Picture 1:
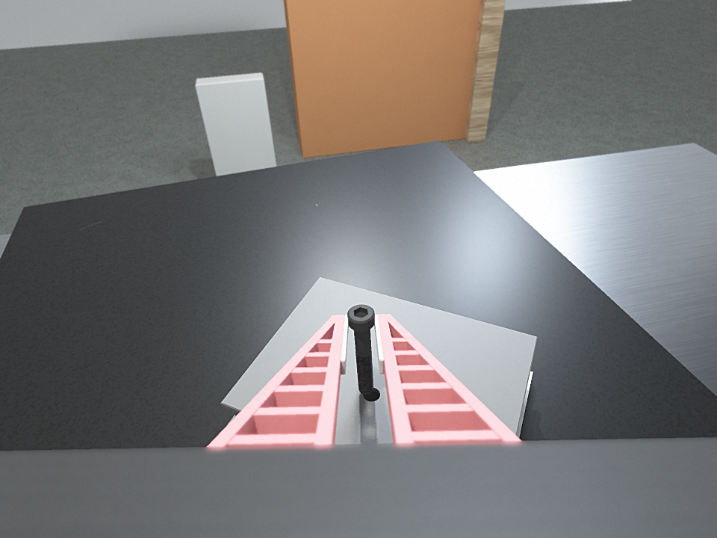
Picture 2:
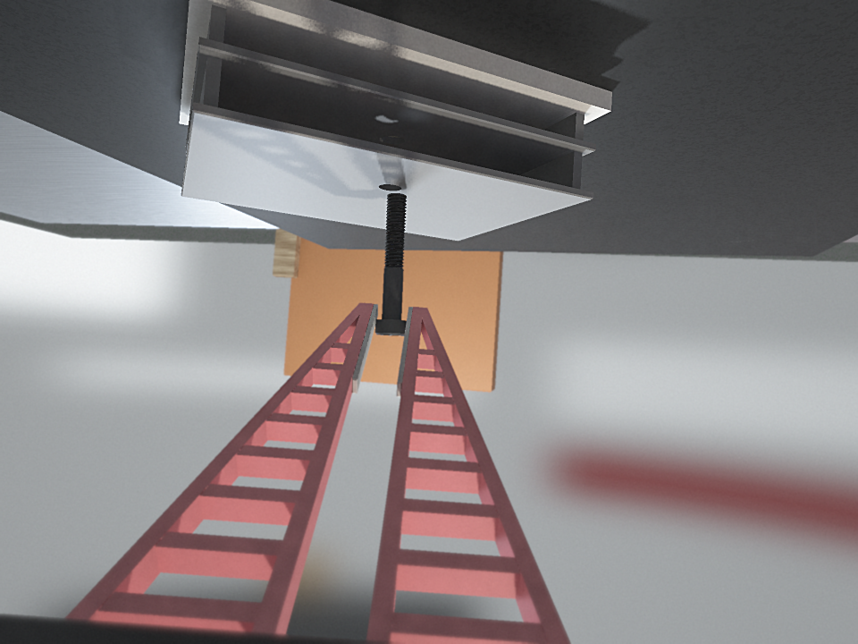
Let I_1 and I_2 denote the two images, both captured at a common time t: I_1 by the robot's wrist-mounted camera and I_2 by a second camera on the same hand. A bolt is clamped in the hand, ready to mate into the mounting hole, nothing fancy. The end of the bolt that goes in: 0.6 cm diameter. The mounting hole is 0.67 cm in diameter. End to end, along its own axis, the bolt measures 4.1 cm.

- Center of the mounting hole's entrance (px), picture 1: (371, 394)
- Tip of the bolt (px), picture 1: (366, 388)
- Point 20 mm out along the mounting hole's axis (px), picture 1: (371, 360)
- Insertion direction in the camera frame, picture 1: [0.03, 0.78, 0.63]
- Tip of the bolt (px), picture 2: (397, 195)
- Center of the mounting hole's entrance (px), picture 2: (390, 187)
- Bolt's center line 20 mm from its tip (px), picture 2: (394, 263)
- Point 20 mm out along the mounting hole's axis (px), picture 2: (385, 255)
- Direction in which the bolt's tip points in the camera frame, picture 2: [0.04, -1.00, 0.05]
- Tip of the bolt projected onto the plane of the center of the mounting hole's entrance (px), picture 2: (397, 189)
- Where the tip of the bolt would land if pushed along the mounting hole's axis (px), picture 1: (366, 391)

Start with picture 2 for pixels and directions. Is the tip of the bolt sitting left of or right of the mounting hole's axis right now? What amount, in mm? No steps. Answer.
2.2 mm right

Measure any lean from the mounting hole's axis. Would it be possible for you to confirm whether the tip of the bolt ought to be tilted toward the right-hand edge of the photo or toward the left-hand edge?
It ought to be tilted toward the right-hand edge.

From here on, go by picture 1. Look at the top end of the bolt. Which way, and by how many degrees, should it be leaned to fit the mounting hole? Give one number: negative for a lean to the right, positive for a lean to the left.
-1.6°
